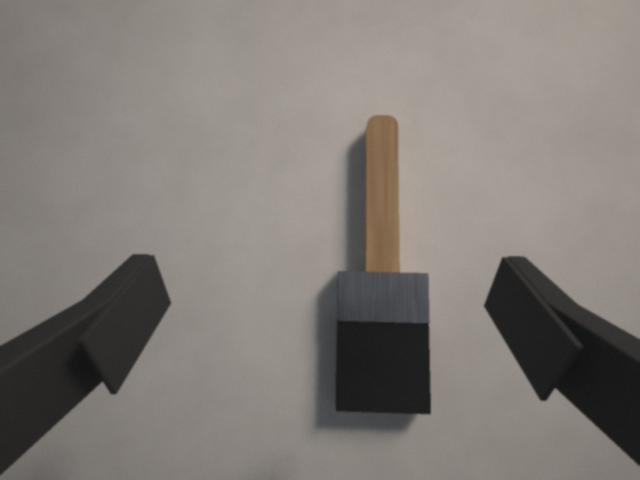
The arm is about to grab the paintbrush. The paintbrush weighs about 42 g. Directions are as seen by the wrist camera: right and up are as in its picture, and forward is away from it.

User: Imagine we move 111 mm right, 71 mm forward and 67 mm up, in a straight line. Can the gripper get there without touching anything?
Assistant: Yes

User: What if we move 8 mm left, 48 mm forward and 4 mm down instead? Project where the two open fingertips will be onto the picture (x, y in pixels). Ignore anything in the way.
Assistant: [200, 275] and [415, 277]

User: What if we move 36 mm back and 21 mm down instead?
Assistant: [65, 418] and [606, 427]

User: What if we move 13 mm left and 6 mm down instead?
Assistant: [120, 299] and [447, 302]
